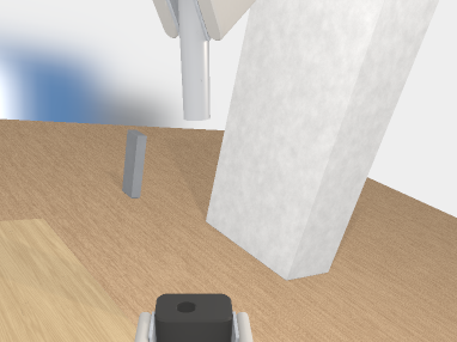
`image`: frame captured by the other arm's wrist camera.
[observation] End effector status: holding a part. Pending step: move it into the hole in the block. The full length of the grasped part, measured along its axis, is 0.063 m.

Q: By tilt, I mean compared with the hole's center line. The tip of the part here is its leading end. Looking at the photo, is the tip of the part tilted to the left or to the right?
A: To the right.
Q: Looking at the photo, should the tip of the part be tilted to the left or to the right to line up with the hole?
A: To the left.
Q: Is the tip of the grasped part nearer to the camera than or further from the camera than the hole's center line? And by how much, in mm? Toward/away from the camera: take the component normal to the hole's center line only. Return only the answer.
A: nearer, 4.8 mm
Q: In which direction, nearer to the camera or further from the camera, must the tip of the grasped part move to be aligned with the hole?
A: further
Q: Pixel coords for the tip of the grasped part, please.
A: [197, 118]
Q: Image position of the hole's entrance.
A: [186, 306]
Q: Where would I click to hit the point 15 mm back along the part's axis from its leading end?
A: [194, 55]
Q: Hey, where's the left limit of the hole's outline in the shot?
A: [176, 306]
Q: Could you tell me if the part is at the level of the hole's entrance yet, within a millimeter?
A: no
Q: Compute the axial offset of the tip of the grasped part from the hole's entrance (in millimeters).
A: 66.0 mm
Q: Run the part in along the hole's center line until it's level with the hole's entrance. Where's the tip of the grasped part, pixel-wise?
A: [196, 313]
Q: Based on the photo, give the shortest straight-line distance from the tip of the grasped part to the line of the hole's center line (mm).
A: 6.1 mm
